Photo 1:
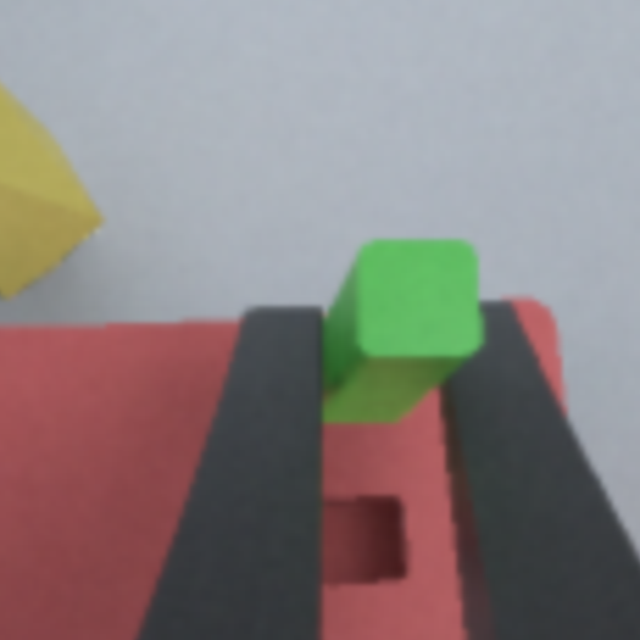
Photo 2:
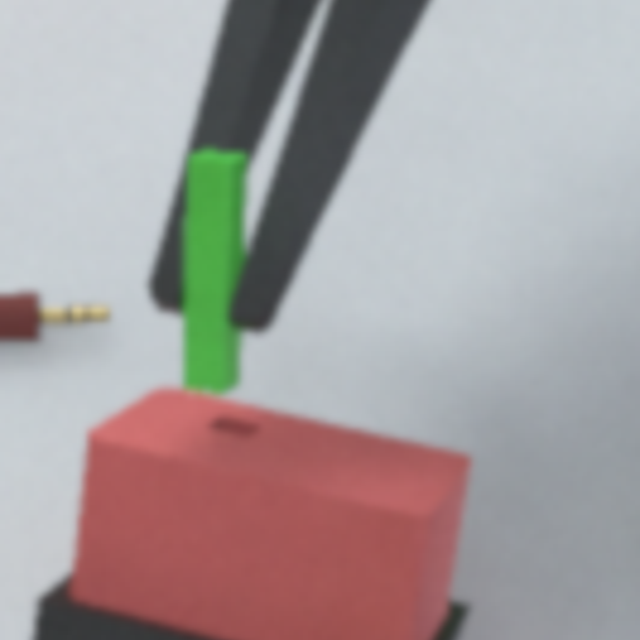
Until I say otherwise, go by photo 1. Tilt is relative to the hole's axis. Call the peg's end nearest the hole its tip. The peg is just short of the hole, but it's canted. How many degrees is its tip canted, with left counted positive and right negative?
+6°
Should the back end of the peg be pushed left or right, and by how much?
Left, 6°
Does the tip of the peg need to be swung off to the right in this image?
Yes.
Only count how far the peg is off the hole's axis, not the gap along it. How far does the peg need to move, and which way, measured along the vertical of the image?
13 mm toward the bottom
